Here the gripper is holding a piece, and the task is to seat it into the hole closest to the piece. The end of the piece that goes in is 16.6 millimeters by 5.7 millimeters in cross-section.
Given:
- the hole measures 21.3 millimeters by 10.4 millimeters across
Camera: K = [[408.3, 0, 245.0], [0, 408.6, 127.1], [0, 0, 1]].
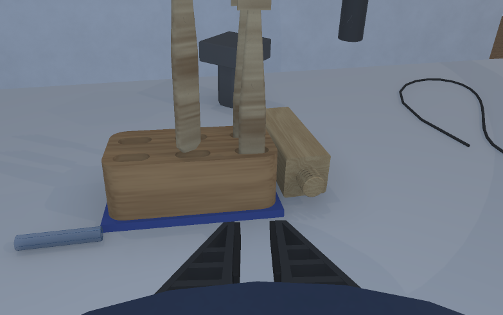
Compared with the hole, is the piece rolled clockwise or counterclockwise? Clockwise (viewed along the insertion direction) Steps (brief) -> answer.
Across its leading end, its midline runs from [182, 152] to [195, 147]
Matched to the hole, that would run from [180, 150] to [197, 149]
So it's rolled about 33° counterclockwise
Answer: Counterclockwise
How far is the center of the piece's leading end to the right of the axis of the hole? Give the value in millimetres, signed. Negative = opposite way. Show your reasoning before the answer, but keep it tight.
Leading end at [189, 149], hole at [192, 153]
Gap along the axis ≈ 2.6 mm
Pushed straight in, it lands at [189, 153]
Its miss has a component of 3.6 px left
Scale that way ≈ 1.66 px/mm
Offset = 3.6 / 1.66 = 2.2 mm
Answer: -2.2
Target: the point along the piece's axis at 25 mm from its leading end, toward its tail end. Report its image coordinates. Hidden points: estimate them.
[187, 110]
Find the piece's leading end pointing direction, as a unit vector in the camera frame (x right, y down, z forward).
[-0.01, 0.93, 0.37]
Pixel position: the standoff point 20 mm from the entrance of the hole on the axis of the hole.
[191, 123]
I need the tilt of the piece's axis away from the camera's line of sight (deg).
65°
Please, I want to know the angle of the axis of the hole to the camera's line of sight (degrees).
65°
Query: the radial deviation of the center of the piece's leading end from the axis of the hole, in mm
2.2 mm
